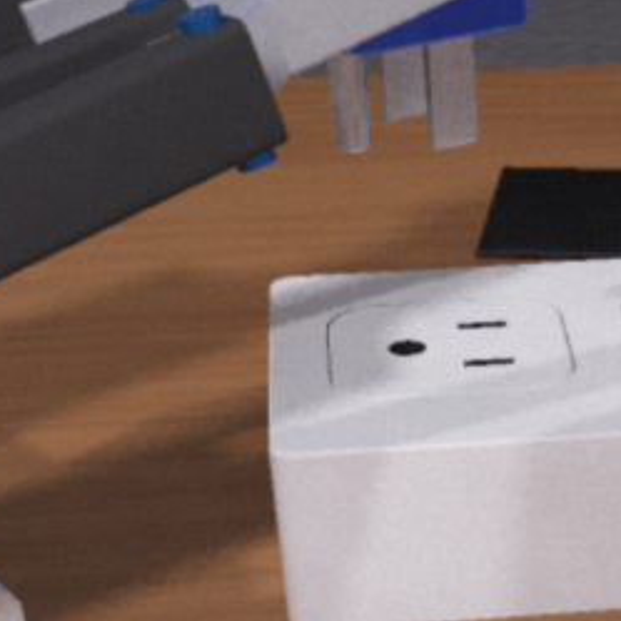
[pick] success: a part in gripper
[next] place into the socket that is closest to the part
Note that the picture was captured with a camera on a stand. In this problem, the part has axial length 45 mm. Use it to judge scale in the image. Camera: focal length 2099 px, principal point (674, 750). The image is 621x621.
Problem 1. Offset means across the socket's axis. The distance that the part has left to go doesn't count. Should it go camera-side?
No.

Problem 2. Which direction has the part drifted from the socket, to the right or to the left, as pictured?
It has drifted to the left.

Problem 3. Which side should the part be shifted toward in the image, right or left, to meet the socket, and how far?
Right, 5.5 mm

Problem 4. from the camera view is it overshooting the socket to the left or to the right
to the left

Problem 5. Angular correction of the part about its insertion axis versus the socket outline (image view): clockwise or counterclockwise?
clockwise
